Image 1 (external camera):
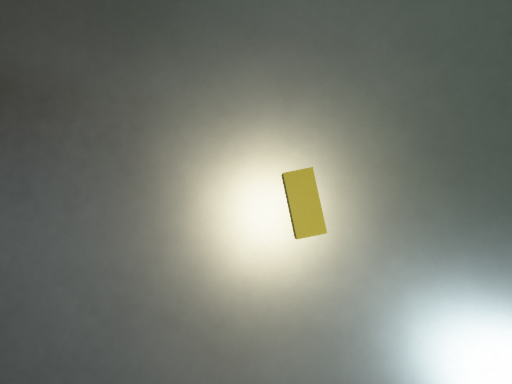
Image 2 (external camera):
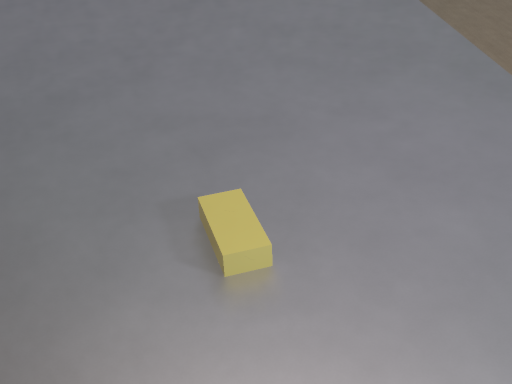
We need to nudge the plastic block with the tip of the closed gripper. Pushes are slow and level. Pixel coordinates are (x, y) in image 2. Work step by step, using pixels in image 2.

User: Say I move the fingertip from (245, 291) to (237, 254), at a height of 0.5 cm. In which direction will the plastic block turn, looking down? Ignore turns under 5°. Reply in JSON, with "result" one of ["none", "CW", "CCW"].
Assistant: Center of mass: (233, 229)
The line of the push goes through the center of mass.
That leaves almost no lever to turn it.
Answer: {"result": "none"}
